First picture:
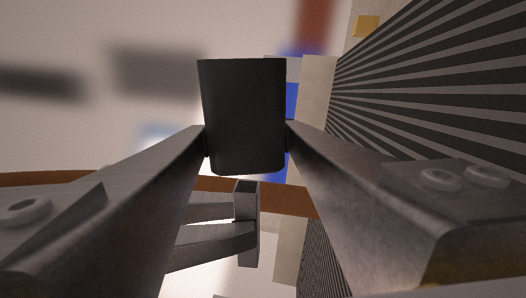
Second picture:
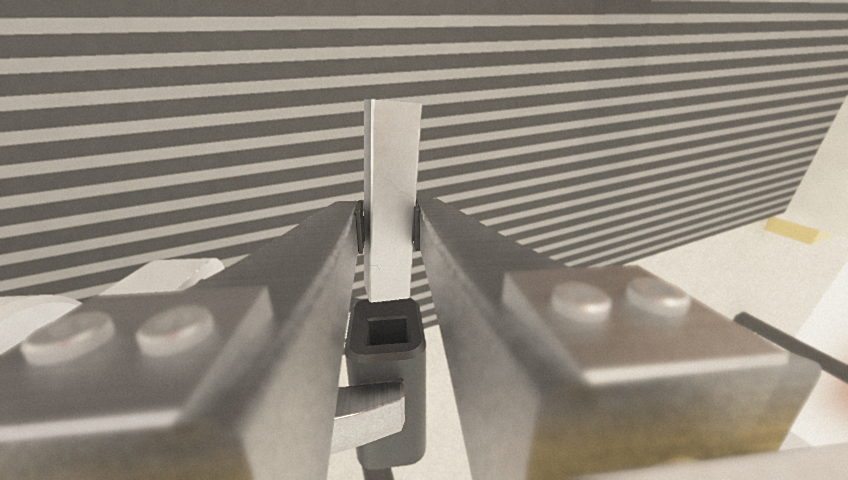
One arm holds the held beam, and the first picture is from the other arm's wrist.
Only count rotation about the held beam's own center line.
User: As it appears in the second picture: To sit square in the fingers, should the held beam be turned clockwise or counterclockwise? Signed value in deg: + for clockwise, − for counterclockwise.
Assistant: 11

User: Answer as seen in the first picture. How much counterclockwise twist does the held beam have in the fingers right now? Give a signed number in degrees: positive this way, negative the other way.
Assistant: -11

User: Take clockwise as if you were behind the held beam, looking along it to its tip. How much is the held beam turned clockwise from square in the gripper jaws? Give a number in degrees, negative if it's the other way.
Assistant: -11

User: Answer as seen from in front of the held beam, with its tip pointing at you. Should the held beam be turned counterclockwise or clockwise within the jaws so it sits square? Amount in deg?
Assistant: Counterclockwise, 11°
